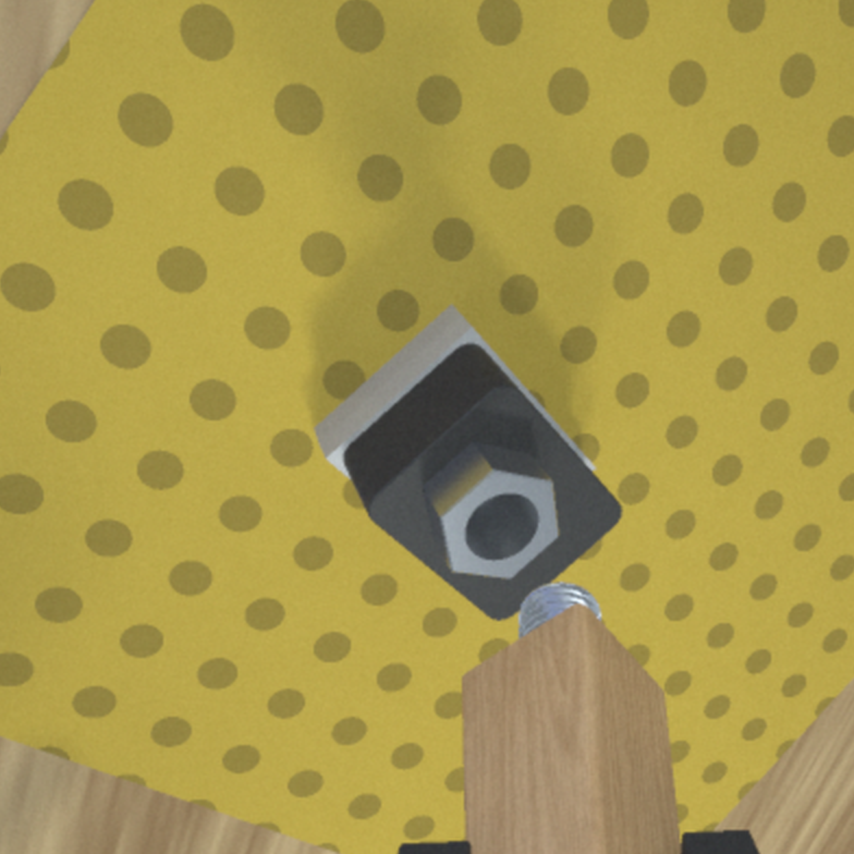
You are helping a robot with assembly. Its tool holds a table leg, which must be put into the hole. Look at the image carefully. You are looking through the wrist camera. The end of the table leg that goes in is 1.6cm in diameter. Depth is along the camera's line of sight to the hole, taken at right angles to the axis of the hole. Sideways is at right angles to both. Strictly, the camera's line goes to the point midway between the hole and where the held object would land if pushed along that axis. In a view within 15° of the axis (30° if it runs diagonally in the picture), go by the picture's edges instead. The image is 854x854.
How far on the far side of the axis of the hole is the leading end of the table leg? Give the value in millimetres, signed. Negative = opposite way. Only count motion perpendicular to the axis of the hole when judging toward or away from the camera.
-0.1
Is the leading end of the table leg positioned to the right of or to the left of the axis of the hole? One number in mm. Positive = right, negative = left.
-0.1
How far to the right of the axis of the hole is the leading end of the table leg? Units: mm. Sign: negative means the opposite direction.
-0.1
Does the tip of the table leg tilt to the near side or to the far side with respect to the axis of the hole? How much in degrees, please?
far side, 13°
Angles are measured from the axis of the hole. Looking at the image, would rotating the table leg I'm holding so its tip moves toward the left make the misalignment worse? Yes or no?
No
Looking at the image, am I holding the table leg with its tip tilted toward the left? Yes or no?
No
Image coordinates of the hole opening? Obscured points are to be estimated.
(502, 527)
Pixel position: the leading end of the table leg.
(559, 614)
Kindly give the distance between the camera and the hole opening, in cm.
21.0 cm
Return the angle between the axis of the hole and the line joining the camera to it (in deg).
38°
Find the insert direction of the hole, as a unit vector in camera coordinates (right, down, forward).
[-0.42, -0.52, 0.74]
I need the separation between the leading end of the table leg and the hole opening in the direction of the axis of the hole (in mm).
32.1 mm
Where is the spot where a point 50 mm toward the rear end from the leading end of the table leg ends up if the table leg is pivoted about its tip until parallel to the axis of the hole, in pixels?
(687, 805)
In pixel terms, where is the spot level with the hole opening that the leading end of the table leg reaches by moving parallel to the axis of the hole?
(501, 527)
